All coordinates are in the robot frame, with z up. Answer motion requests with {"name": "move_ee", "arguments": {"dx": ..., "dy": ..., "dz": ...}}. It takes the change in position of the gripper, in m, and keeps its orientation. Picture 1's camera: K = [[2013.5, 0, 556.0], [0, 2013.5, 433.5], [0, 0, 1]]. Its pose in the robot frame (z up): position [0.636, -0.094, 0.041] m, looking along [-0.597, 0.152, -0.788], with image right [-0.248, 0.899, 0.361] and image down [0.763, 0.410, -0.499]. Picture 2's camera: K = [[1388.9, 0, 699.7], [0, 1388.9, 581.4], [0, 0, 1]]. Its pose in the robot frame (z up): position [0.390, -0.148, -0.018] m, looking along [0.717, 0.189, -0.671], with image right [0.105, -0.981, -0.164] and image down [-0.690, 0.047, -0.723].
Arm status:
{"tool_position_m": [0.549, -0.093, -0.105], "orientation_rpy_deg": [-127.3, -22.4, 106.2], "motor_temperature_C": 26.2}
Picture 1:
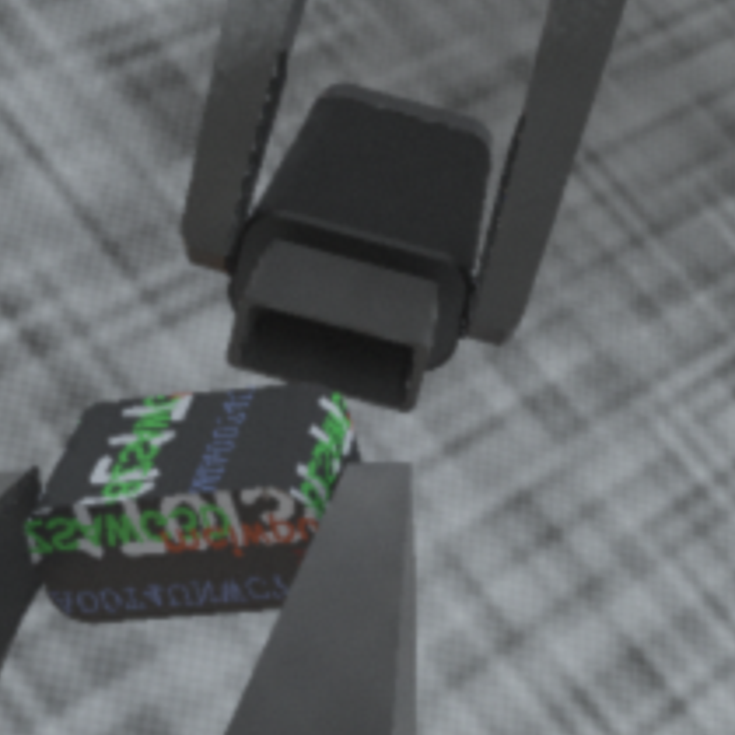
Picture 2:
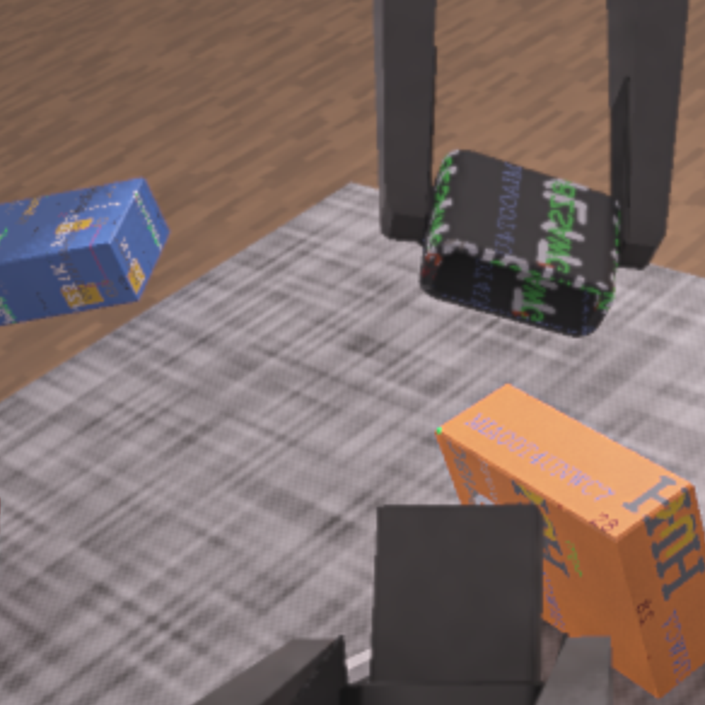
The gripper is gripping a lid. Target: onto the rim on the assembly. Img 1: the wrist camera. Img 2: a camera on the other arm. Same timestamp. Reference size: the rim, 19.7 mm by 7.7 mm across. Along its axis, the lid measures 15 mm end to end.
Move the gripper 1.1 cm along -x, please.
{"name": "move_ee", "arguments": {"dx": -0.011, "dy": 0.000, "dz": 0.000}}
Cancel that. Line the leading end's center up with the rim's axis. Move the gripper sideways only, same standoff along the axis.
{"name": "move_ee", "arguments": {"dx": -0.001, "dy": 0.006, "dz": 0.001}}
